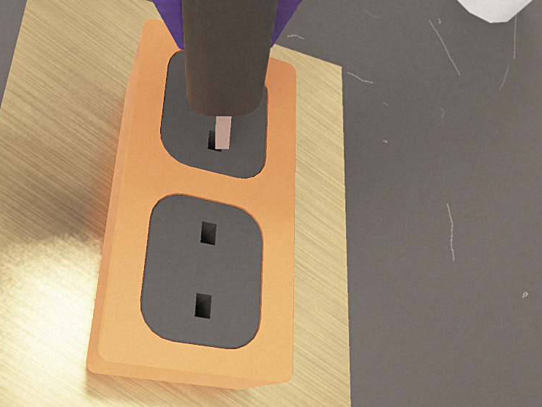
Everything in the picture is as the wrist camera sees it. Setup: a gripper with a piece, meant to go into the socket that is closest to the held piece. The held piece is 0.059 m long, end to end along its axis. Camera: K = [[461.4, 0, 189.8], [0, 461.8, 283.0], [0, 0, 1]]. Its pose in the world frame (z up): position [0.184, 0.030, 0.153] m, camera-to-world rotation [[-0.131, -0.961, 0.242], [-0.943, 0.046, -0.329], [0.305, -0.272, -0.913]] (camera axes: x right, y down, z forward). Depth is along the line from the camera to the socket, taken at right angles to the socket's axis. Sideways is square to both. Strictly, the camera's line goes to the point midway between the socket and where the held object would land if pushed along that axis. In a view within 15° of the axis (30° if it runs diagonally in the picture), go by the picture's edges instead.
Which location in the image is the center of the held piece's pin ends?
[221, 111]
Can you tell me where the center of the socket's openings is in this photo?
[217, 111]
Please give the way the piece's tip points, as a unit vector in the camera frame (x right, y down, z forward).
[0.03, 0.33, 0.94]
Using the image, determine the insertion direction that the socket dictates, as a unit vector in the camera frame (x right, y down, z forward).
[-0.31, 0.27, 0.91]
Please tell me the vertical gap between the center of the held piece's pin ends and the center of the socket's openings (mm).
4
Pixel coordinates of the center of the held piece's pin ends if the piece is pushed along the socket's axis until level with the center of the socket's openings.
[216, 119]
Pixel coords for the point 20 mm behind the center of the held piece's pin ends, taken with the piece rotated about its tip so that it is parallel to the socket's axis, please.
[248, 65]
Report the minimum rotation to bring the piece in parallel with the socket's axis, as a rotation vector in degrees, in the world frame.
[19, -6, 0]
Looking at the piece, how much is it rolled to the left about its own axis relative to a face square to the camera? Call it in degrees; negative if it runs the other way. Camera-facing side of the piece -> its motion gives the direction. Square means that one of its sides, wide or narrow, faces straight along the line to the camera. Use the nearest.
-3
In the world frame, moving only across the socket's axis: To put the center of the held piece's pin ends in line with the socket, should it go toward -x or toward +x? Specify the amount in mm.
3 mm +x
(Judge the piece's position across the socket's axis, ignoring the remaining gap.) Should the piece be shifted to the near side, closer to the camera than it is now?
No
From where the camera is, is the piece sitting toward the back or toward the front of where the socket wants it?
front
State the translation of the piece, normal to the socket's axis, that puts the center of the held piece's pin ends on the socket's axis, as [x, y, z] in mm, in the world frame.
[2.7, -0.6, 0.0]
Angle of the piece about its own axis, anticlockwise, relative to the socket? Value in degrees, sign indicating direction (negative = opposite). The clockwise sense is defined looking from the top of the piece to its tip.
4
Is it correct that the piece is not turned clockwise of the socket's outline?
Yes
